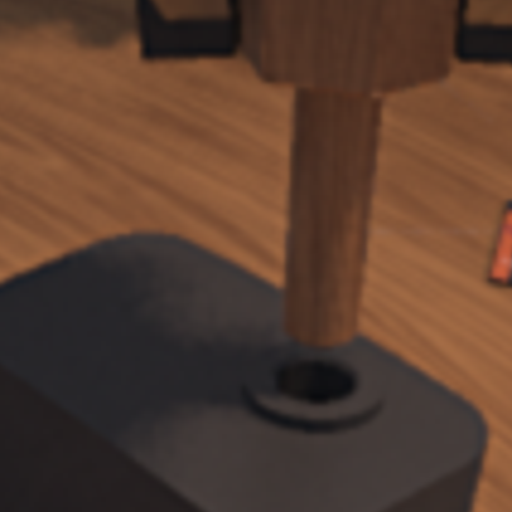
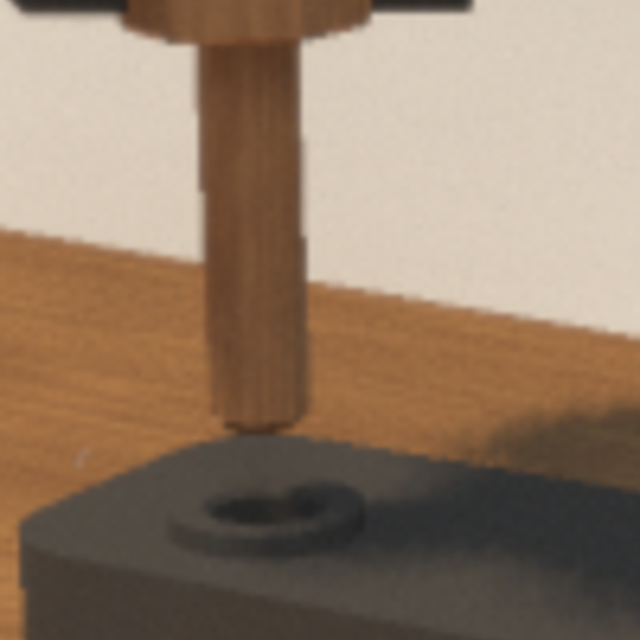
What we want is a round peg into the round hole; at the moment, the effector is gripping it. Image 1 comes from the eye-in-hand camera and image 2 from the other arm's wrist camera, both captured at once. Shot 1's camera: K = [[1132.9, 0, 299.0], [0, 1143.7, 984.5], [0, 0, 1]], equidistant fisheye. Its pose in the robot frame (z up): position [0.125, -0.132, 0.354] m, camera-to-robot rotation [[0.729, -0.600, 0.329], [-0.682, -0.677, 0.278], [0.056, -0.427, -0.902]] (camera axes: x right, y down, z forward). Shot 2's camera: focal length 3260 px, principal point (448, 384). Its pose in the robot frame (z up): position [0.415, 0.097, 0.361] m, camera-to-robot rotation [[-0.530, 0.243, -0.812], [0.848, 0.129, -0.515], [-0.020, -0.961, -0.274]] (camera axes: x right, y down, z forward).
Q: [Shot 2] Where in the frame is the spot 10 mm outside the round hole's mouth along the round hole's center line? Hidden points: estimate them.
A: (261, 389)
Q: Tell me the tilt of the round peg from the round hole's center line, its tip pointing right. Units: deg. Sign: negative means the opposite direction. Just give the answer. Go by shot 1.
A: 0
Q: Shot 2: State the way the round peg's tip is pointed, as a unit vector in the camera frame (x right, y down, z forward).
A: [0.02, 0.97, 0.25]
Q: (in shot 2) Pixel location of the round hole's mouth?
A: (265, 504)
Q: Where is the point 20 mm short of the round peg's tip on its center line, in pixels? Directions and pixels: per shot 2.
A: (252, 188)
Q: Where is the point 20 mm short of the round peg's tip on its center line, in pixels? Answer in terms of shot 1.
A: (331, 177)
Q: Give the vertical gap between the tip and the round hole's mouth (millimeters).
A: 7
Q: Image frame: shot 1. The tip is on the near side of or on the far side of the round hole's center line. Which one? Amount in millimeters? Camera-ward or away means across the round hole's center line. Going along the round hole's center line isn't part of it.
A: 1 mm to the near side
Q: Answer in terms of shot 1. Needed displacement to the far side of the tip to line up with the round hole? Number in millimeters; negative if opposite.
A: 1
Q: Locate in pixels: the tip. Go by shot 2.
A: (260, 425)
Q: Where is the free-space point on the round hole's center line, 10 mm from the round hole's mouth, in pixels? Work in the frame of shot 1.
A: (321, 305)
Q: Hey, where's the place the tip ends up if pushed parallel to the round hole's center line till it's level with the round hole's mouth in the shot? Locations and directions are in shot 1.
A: (315, 381)
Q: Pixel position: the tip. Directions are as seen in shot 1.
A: (319, 334)
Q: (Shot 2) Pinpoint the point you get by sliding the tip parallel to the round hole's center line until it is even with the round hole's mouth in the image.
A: (263, 502)
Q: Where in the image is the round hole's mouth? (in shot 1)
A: (315, 378)
